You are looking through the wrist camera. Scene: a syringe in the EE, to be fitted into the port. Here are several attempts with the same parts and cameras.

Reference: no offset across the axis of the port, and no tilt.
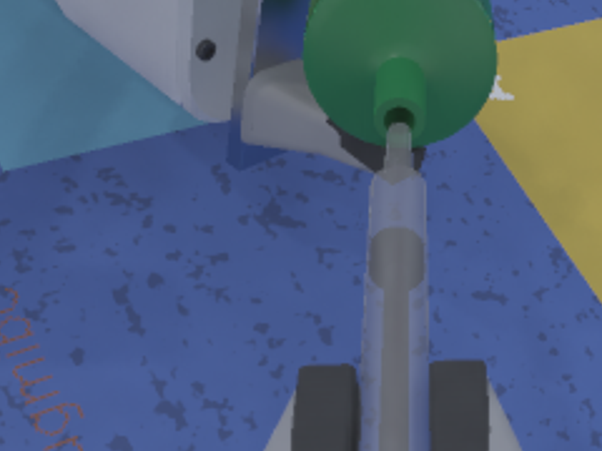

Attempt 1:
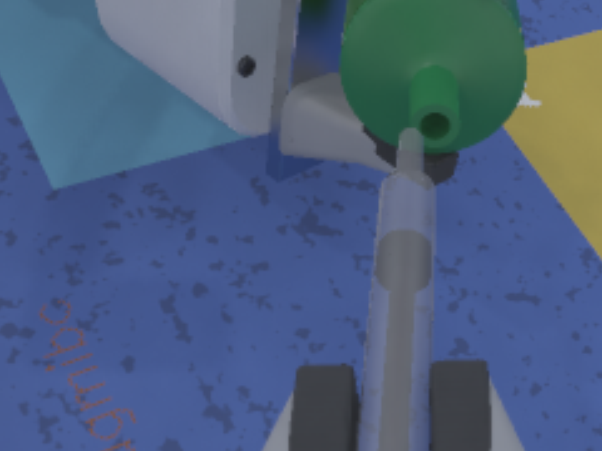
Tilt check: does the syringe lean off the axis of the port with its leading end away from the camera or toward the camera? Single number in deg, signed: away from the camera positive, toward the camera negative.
0
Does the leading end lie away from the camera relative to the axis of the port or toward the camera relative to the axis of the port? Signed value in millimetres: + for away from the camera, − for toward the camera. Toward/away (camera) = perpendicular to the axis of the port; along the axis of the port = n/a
-3

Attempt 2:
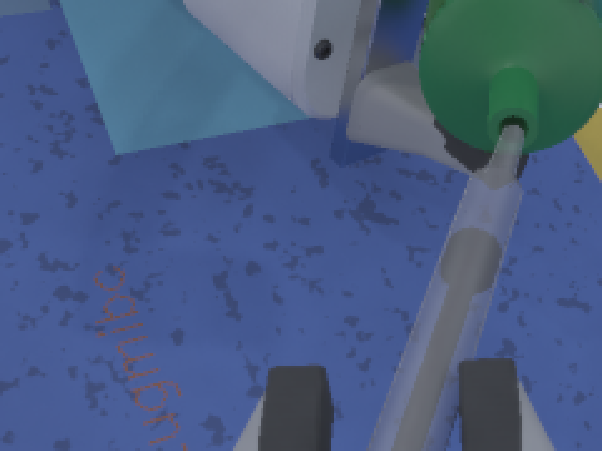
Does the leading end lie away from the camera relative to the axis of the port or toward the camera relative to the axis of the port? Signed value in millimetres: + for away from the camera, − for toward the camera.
-4

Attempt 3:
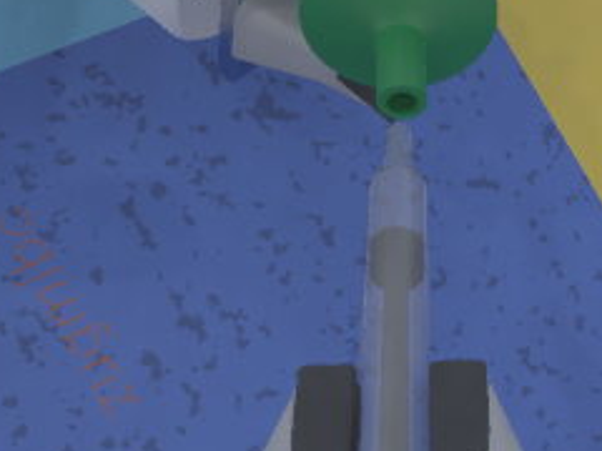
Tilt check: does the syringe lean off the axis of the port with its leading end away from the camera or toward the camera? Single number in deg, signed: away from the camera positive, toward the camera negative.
19
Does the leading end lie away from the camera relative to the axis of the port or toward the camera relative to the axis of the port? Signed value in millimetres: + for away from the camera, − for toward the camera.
-2

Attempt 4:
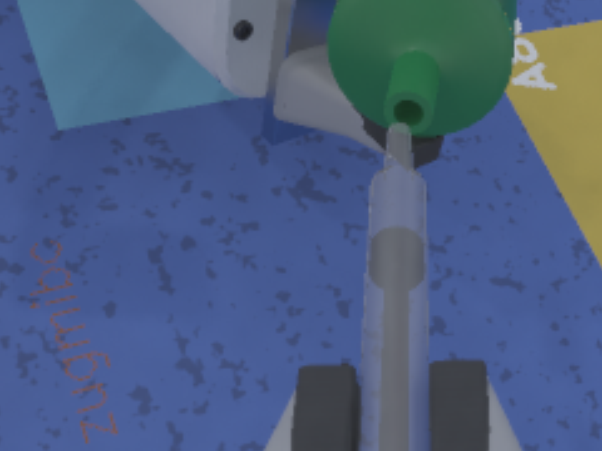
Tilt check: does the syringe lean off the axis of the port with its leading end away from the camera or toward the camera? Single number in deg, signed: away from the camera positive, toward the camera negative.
3
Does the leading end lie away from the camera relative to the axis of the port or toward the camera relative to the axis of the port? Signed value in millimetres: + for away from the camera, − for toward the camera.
-3

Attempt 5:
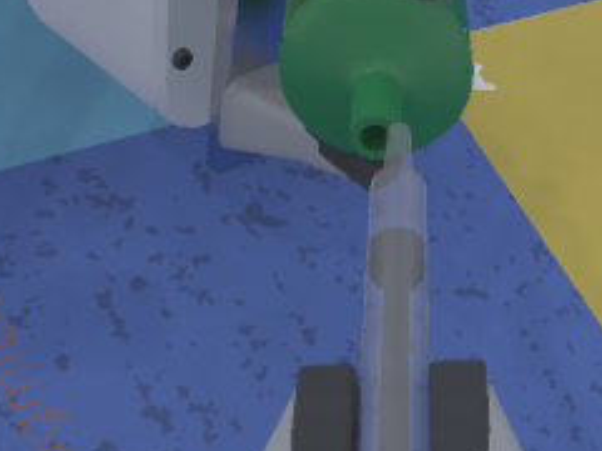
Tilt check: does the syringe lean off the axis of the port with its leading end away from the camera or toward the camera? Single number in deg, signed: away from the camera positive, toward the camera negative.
3
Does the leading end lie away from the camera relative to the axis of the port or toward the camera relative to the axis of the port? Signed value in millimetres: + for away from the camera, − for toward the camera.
-3

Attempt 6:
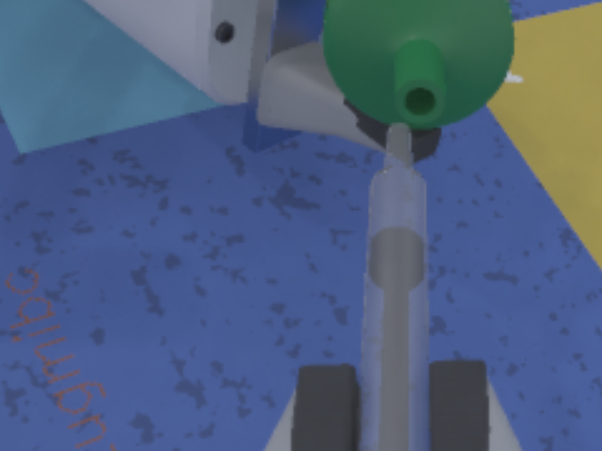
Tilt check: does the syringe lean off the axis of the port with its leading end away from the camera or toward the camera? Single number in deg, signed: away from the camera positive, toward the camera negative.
1
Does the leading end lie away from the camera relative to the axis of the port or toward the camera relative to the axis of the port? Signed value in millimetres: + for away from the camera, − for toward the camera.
1

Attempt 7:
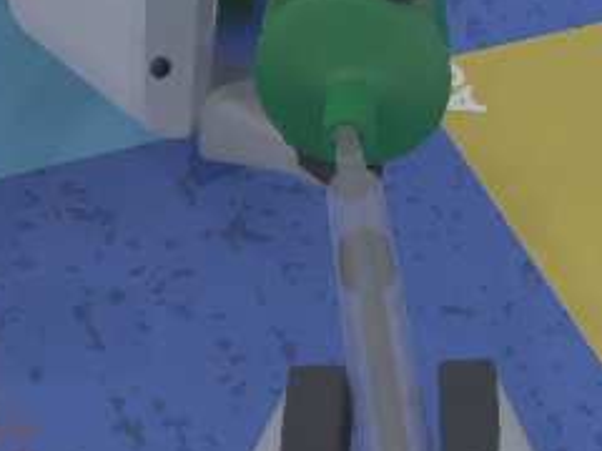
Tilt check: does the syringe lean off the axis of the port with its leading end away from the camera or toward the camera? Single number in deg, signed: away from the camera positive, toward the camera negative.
1
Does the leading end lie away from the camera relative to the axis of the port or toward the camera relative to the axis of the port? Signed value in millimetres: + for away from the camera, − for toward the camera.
-2
